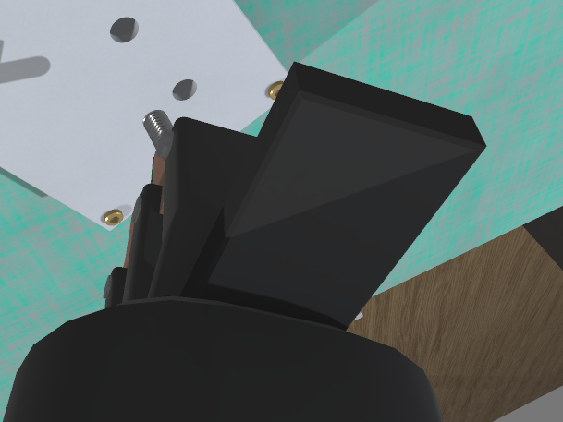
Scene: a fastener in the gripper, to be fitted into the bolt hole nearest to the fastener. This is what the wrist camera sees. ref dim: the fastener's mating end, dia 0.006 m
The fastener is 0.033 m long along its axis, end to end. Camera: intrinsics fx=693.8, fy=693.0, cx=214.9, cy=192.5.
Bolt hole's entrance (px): (124, 30)
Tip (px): (154, 119)
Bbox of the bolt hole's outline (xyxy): [110, 17, 138, 42]
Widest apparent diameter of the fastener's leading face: 25 px
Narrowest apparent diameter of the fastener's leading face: 18 px
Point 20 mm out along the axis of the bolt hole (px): (152, 79)
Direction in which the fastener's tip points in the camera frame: [-0.39, -0.70, 0.59]
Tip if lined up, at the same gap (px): (162, 97)
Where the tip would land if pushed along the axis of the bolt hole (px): (118, 51)
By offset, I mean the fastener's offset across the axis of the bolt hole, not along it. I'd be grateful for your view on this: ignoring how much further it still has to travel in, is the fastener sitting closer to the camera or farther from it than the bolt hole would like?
farther
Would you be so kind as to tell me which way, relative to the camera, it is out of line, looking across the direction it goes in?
Away from the camera
